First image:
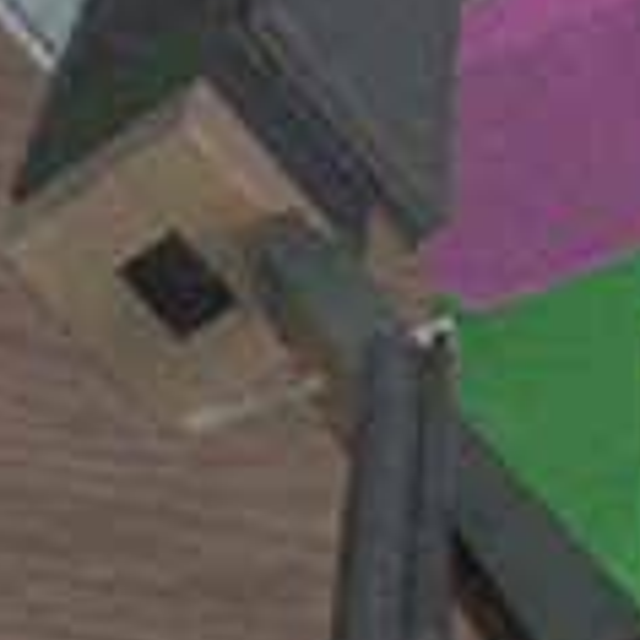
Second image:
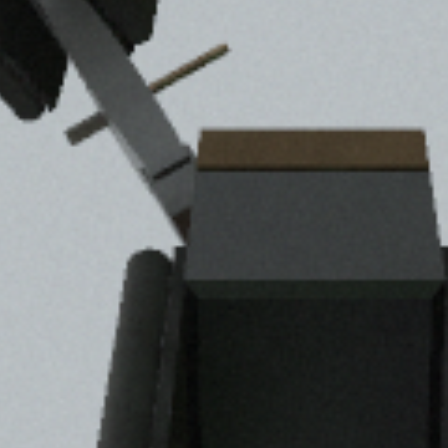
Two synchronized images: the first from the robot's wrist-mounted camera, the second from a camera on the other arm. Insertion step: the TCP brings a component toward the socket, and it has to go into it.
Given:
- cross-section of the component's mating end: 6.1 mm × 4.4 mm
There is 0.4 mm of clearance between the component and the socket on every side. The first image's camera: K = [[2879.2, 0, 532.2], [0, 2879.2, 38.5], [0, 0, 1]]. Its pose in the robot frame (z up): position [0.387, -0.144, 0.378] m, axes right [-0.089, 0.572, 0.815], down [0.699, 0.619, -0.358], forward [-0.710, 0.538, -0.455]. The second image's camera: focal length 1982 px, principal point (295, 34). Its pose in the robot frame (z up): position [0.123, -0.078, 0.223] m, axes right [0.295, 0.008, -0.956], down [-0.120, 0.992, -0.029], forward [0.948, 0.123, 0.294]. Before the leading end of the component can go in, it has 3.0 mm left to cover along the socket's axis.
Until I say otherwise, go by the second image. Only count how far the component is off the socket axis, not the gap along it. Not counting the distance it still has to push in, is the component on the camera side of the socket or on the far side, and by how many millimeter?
On the far side, 1.6 mm.
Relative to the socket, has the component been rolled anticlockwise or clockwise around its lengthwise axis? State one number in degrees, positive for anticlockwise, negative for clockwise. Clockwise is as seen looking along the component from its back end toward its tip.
-24
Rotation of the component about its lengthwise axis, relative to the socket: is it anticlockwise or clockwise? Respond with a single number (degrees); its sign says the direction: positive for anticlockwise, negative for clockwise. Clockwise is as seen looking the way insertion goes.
-24
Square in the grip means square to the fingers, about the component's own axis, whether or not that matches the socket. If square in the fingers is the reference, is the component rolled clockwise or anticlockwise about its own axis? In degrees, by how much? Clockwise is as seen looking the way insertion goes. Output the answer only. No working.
Anticlockwise, 15°
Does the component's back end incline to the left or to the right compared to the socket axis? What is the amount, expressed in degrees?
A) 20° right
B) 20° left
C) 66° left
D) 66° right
B
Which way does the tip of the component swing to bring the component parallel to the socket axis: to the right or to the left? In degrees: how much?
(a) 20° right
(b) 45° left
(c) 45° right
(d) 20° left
d
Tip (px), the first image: (278, 258)
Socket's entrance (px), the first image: (177, 286)
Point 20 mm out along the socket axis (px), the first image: (140, 439)
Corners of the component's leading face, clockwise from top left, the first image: (233, 225), (298, 205), (322, 290), (258, 311)
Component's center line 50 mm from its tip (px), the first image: (462, 508)
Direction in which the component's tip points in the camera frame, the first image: [-0.26, -0.17, 0.95]
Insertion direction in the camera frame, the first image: [0.00, -0.38, 0.92]
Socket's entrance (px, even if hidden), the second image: (311, 235)
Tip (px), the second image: (210, 232)
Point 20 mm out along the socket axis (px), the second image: (309, 124)
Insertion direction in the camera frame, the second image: [0.00, 0.38, -0.93]
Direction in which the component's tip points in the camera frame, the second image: [0.33, 0.36, -0.87]
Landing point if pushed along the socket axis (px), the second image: (208, 250)
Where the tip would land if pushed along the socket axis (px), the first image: (282, 237)
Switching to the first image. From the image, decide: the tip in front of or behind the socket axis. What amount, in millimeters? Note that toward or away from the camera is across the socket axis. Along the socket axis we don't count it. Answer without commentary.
In front, 5.1 mm
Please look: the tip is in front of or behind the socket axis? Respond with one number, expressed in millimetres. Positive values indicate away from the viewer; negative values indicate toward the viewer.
-5.1
